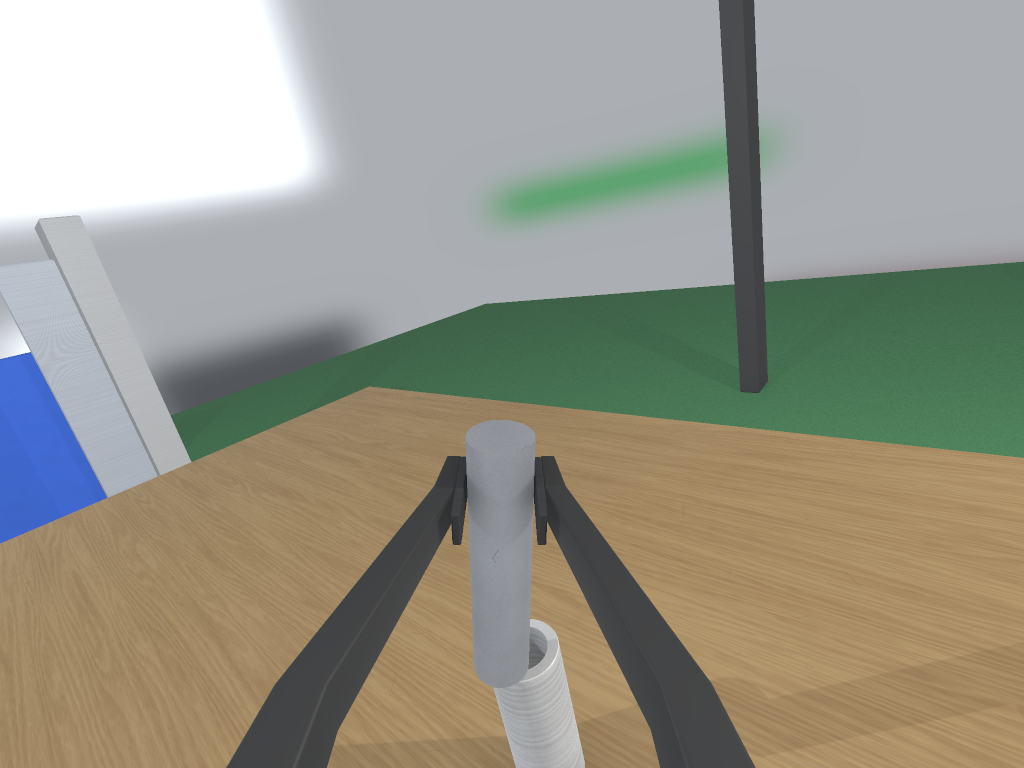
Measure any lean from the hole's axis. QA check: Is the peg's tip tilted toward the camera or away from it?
The tip is tilted 8° away from the camera.
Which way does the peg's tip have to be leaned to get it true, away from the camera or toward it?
Toward
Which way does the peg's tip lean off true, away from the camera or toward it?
Away
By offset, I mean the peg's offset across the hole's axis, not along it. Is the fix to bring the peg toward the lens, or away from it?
Away from the lens, 9.5 mm.
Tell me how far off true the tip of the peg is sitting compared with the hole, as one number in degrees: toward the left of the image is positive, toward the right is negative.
10°
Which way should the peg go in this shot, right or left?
It should go right.
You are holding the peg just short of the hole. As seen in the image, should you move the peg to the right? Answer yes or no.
Yes
